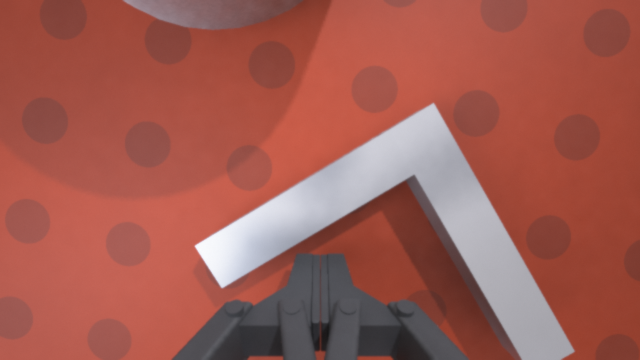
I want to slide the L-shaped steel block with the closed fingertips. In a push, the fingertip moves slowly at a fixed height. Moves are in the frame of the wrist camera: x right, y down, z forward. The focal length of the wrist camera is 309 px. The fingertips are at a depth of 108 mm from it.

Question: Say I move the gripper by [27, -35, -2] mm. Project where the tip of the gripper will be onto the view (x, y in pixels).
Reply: [398, 167]

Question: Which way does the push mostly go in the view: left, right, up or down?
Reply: up

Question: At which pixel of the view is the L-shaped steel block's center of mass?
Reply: [399, 223]

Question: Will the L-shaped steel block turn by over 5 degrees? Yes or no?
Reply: Yes

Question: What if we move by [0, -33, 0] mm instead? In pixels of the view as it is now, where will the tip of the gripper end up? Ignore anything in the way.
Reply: [320, 173]
